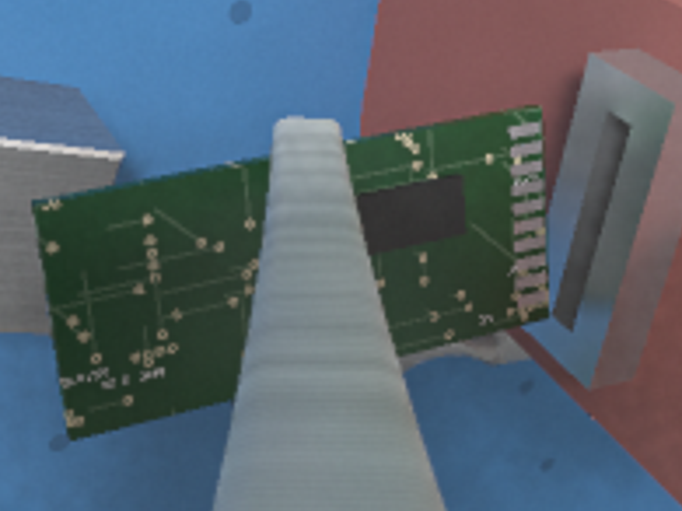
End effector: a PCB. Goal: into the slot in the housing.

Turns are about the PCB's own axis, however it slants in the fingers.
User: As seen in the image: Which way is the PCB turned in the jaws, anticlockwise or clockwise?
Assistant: Anticlockwise
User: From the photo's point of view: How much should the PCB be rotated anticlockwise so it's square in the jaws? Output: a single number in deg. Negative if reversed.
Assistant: -17
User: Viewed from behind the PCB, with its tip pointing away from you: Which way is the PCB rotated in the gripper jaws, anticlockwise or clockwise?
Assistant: Anticlockwise
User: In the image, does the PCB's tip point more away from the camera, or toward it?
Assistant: Away
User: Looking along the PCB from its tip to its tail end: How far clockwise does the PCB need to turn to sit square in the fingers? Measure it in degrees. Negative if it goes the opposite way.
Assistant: -17
